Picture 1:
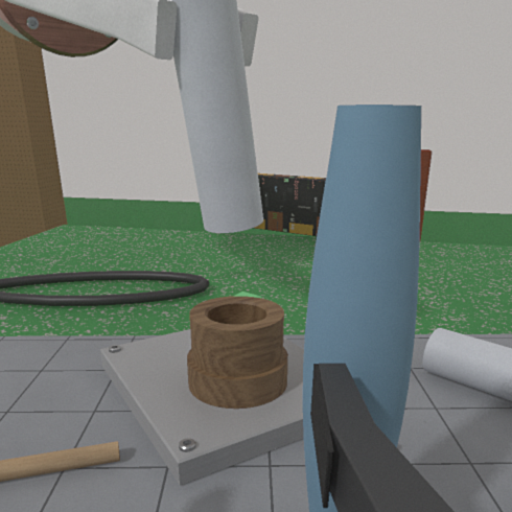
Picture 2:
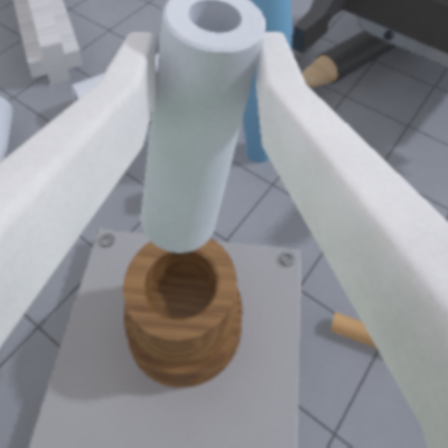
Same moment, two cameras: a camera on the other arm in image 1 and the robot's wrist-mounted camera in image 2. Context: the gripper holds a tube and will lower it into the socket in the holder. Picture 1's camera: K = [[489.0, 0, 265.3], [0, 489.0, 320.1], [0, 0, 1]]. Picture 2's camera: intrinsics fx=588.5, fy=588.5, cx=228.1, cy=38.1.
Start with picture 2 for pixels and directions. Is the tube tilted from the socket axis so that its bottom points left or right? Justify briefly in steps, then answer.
Bottom at (178, 217)
50 mm back along its center line: (201, 93)
If it were straight, that would be at (166, 91)
The difference has a component of 33.9 px right
At about 4.41 px/mm, that's 33.9 / 4.41 = 7.7 mm
Its upper end leans asin(7.7 / 50) = 9° that way, so its bottom points left
So: left
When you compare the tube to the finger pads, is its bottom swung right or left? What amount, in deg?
9 degrees left
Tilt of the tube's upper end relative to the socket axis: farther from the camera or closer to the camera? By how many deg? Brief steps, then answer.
If it were straight, the tube would be seen about 34° from end-on
It's seen about 33° from end-on
Its upper end leans 34 - 33 = 1° closer to the camera, so its bottom points farther from the camera
So: 1 degree closer
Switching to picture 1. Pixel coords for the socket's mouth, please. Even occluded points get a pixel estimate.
(237, 311)
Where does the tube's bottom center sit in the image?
(233, 223)
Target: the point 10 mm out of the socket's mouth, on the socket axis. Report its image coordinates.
(236, 287)
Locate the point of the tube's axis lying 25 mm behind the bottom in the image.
(222, 149)
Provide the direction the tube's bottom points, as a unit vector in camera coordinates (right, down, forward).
[0.12, 0.88, 0.47]
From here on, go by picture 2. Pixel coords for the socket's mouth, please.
(180, 281)
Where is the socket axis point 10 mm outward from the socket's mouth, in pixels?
(178, 265)
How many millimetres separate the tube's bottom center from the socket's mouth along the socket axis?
34.2 mm
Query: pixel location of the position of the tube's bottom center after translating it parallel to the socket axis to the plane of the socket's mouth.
(184, 279)
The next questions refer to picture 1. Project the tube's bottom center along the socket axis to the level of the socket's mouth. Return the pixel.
(235, 313)
